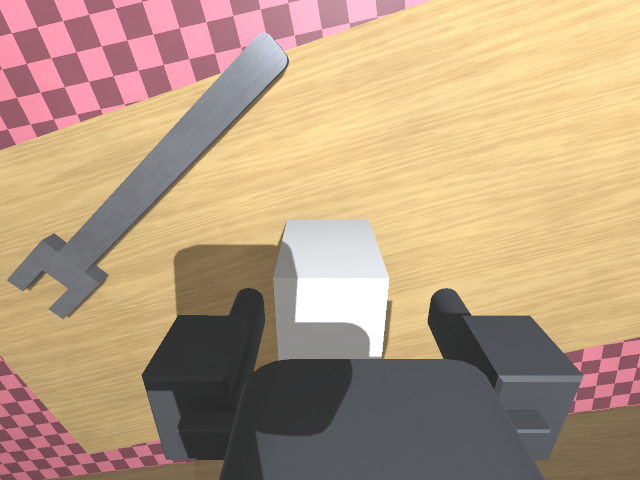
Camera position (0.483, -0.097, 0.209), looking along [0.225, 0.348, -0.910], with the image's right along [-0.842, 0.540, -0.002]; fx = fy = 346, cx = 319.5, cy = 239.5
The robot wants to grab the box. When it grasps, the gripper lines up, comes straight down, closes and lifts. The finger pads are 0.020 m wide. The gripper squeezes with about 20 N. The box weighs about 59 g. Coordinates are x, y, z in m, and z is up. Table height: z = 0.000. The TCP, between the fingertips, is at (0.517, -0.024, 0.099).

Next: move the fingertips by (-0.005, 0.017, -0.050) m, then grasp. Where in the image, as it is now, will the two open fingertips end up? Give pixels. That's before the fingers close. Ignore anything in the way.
(304, 270) and (423, 270)

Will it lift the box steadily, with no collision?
No.

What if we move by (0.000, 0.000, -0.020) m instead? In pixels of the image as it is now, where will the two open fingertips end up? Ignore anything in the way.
(271, 282) and (415, 282)

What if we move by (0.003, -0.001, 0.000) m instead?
(255, 310) and (418, 310)
